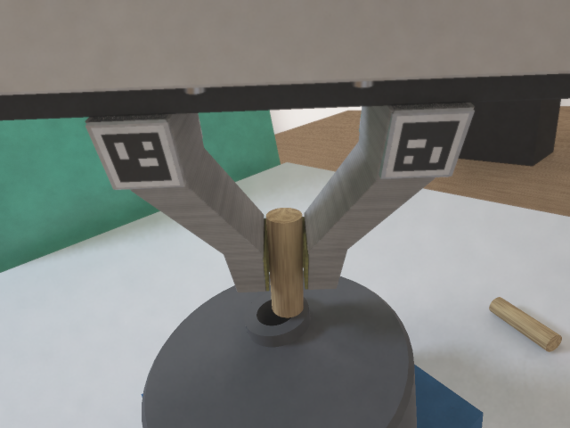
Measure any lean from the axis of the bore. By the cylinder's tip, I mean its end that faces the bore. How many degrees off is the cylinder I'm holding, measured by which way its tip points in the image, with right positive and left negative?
-9°
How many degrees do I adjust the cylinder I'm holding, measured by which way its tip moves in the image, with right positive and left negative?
9°
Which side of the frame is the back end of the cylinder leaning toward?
Right
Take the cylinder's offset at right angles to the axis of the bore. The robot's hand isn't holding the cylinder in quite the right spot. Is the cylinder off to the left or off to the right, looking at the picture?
It's off to the right.
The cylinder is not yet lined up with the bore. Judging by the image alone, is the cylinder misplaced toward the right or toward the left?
Toward the right
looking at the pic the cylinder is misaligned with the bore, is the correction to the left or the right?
to the left
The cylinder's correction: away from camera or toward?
Away from the camera.
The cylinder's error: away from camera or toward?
Toward the camera.
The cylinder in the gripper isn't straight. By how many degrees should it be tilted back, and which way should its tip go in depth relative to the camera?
2°, tip toward the camera
